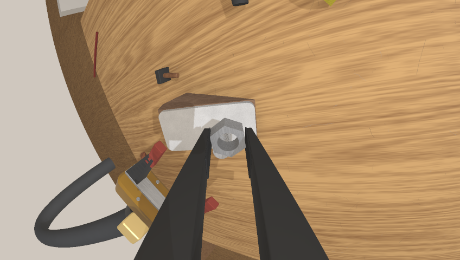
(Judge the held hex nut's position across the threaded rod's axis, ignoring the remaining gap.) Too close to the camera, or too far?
Too close.
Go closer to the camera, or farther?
Farther.
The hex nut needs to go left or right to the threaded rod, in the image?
Left
